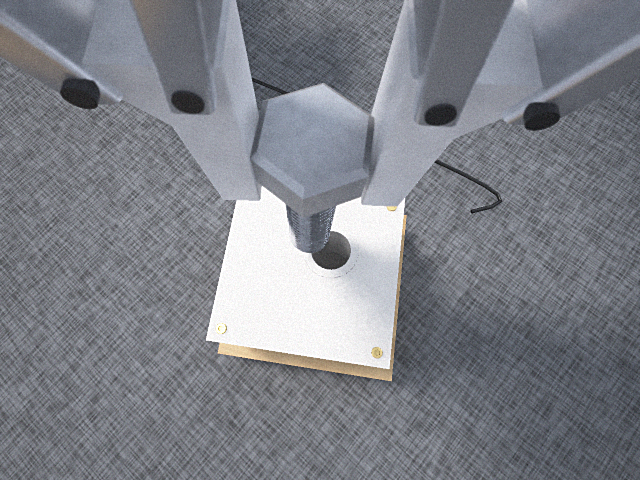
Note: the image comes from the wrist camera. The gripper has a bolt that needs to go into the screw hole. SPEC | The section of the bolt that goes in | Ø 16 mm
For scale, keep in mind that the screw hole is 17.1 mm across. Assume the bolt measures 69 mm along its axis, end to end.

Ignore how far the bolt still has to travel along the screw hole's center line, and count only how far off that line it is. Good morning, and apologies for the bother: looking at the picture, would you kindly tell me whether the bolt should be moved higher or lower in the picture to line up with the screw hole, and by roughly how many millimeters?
Lower, by 3.2 mm
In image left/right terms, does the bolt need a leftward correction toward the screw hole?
No
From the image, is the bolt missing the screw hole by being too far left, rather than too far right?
Yes
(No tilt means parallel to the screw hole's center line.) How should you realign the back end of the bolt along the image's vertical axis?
Tilt it down
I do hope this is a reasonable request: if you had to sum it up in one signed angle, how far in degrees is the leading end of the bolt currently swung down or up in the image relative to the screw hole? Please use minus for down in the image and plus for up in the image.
-2°
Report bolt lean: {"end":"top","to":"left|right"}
{"end":"top","to":"right"}
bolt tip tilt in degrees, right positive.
-5
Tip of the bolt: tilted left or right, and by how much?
Left by 5°
